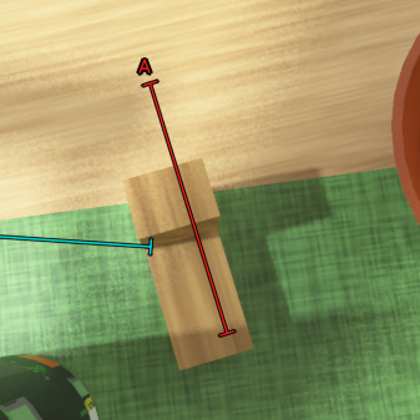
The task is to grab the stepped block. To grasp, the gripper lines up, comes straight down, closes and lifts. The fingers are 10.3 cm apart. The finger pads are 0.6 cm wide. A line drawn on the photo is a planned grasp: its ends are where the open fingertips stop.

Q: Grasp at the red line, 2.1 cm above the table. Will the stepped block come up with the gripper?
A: Yes.
